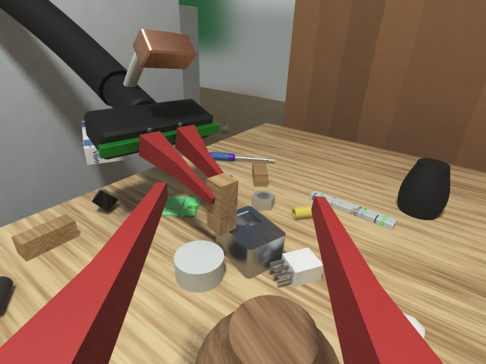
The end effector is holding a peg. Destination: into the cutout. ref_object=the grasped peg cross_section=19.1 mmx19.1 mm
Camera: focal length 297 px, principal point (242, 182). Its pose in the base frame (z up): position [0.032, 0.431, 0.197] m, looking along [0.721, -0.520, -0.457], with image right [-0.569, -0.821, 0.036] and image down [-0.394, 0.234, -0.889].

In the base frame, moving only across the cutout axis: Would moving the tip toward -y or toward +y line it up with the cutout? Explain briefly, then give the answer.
Move to the right ≈ 22.4 mm, along [-0.56, -0.83, 0.00]
Move away from the viewer ≈ 15.7 mm, along [0.83, -0.56, 0.00]
y: 22.4 × -0.83 + 15.7 × -0.56 = -27.4 mm
Answer: -y
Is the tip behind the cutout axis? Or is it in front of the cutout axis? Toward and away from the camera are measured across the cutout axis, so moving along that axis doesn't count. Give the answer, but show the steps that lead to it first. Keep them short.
Tip at (221, 227), cutout at (245, 219)
Gap along the axis ≈ 1.6 mm
Pushed straight in, it lands at (221, 228)
Its miss has a component of 9.7 px toward the viewer
Scale that way ≈ 0.62 px/mm
Offset = 9.7 / 0.62 = 15.6 mm
Answer: in front
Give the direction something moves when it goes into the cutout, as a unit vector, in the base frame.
[0.00, 0.00, -1.00]
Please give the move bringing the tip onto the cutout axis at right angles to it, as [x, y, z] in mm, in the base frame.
[0.4, -27.3, 0.0]
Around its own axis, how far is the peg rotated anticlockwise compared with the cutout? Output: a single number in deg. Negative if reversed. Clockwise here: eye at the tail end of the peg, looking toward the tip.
7
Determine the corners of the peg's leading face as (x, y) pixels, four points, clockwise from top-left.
(207, 226), (223, 218), (236, 228), (219, 236)
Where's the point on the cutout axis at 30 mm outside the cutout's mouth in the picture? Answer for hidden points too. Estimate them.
(247, 192)
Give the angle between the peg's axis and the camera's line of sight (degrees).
54
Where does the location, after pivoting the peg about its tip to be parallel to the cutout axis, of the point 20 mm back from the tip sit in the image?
(221, 208)
